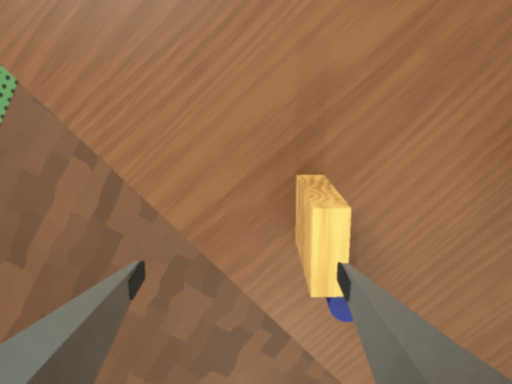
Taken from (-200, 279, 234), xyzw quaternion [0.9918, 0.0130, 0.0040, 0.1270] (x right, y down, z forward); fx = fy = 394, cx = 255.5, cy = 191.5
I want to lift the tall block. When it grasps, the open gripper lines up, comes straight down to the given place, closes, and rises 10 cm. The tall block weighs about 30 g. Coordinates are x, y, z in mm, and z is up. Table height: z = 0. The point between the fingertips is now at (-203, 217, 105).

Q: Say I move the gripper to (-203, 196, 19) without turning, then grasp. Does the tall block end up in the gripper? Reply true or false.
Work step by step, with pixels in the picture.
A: Open fingertips: (185, 236) and (302, 237)
Their height above the table: 19 mm
Way in: a finger hits the tall block at (317, 283).
Answer: false
